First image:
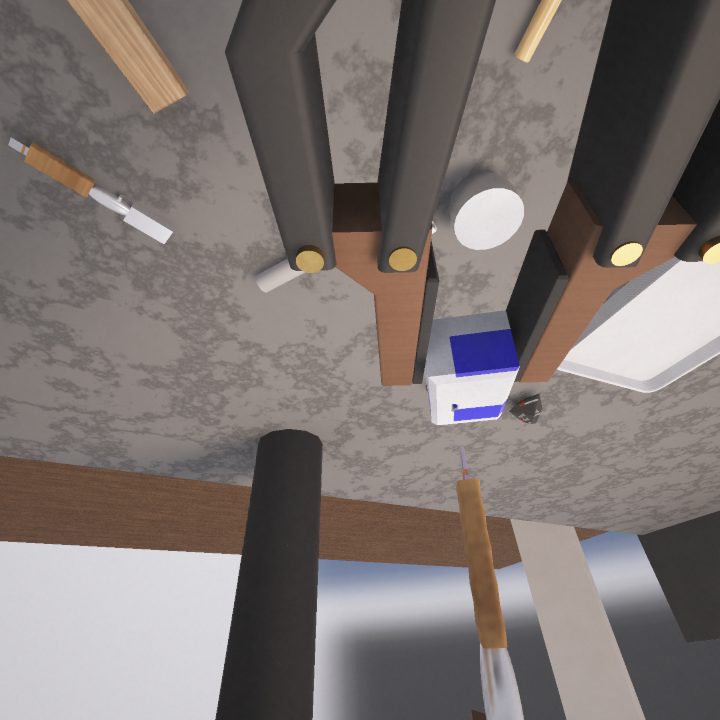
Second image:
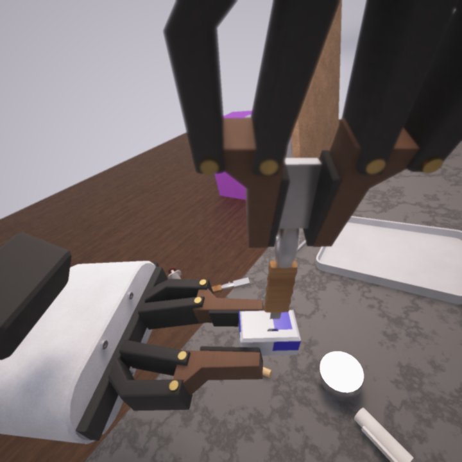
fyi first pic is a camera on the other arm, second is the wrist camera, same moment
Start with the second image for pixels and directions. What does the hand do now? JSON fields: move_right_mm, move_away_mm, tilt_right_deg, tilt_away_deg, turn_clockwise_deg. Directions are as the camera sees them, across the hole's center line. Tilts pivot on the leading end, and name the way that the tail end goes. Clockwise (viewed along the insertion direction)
{"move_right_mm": 0.0, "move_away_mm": 0.0, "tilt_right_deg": 0, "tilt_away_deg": 0, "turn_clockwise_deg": 0}
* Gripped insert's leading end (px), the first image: (461, 448)
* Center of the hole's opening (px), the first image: (454, 408)
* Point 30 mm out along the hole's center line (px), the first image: (475, 535)
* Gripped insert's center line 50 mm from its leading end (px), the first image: (503, 710)
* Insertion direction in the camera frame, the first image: [-0.05, -0.89, 0.46]
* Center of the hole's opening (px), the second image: (272, 329)
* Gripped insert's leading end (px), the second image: (274, 318)
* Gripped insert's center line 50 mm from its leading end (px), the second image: (286, 245)
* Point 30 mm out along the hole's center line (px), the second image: (278, 293)
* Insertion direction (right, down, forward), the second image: [-0.01, 0.80, 0.60]
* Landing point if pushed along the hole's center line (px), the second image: (272, 329)
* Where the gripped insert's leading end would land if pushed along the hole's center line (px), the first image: (454, 408)
